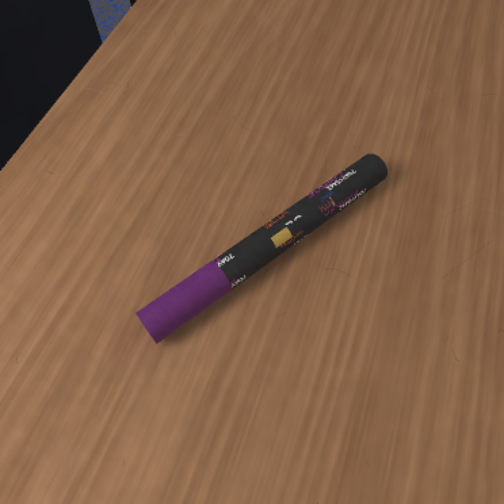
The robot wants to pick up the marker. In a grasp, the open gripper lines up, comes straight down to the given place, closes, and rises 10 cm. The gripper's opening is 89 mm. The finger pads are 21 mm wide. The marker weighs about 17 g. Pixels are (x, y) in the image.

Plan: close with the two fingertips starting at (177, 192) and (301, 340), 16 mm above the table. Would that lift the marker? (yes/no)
no
